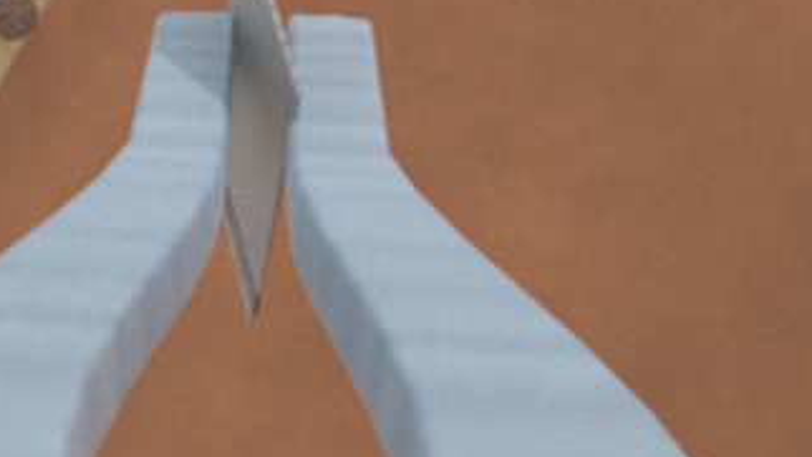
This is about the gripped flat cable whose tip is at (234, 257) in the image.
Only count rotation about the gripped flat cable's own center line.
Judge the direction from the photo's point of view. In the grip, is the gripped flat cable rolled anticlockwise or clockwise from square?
anticlockwise
